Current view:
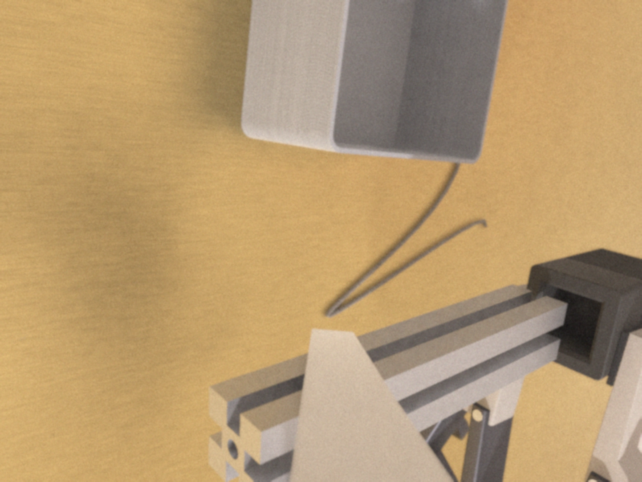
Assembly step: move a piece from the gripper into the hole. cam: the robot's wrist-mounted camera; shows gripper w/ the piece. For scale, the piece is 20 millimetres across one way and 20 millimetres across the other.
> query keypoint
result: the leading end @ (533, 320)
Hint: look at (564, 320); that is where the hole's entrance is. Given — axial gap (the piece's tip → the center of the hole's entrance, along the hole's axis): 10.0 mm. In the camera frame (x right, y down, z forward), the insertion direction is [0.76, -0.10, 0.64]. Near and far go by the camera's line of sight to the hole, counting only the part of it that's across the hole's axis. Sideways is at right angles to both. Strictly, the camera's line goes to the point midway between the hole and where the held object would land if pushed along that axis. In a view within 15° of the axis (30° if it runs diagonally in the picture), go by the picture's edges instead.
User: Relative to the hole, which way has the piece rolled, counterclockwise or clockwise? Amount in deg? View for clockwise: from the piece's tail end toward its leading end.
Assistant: 0°
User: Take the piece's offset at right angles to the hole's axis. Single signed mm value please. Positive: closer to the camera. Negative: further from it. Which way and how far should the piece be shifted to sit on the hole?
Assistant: 5
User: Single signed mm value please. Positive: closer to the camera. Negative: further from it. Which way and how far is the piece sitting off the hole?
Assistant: -5
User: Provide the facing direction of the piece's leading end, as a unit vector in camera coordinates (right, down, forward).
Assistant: [0.77, -0.14, 0.63]
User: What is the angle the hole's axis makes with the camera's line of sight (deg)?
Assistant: 30°
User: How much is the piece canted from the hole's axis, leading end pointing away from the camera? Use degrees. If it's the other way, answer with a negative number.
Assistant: -1
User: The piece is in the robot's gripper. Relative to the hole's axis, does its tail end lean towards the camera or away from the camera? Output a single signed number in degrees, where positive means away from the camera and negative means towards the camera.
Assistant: 1
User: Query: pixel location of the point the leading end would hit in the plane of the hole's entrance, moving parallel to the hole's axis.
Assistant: (548, 315)
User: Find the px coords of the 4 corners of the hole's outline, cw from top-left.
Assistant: (543, 283), (600, 303), (587, 359), (532, 336)
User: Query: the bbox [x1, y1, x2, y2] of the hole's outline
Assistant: [532, 283, 600, 359]
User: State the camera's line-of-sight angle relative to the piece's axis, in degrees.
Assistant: 34°
